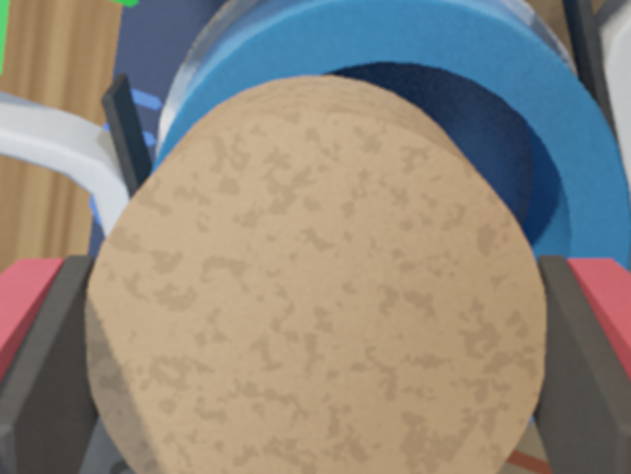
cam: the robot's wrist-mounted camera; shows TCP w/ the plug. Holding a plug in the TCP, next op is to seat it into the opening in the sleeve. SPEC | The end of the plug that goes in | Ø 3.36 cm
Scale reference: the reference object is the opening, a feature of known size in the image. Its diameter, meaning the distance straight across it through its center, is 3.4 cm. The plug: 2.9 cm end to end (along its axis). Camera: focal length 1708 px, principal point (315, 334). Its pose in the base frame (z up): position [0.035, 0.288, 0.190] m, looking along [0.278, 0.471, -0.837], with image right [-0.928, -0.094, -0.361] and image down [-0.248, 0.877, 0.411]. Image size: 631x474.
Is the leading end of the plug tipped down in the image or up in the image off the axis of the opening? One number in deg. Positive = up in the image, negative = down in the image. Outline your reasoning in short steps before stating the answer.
Leading end at (315, 245)
20 mm back along its center line: (315, 307)
If it were straight, that would be at (315, 307)
The difference has a component of 0.0 px down in the image
At about 11.71 px/mm, that's 0.0 / 11.71 = 0.0 mm
Its tail end leans asin(0.0 / 20) = 0° that way
Answer: 0
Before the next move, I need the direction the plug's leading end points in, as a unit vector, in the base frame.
[0.34, 0.18, -0.92]
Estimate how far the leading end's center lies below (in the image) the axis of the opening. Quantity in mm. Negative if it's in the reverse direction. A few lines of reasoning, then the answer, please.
Leading end at (315, 245), opening at (388, 244)
Gap along the axis ≈ 0.1 mm
Pushed straight in, it lands at (315, 245)
Its miss has a component of 1.3 px down in the image
Scale that way ≈ 10.41 px/mm
Offset = 1.3 / 10.41 = 0.1 mm
Answer: 0.1
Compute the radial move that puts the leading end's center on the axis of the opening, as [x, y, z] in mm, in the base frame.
[-6.2, -0.8, -2.5]
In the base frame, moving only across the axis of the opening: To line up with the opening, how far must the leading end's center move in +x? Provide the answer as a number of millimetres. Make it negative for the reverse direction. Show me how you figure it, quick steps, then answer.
Move right ≈ 6.7 mm, along [-0.93, -0.09, -0.36]
Move down in the image ≈ -0.1 mm, along [-0.15, 0.98, 0.14]
x: 6.7 × -0.93 + -0.1 × -0.15 = -6.2 mm
Answer: -6.2
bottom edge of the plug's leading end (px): (315, 405)
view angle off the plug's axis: 15 deg
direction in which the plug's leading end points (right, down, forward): [0.00, -0.30, 0.95]
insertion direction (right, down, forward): [0.00, -0.30, 0.95]
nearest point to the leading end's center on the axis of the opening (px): (388, 244)
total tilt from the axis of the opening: 0 deg
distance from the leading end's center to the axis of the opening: 6.8 mm
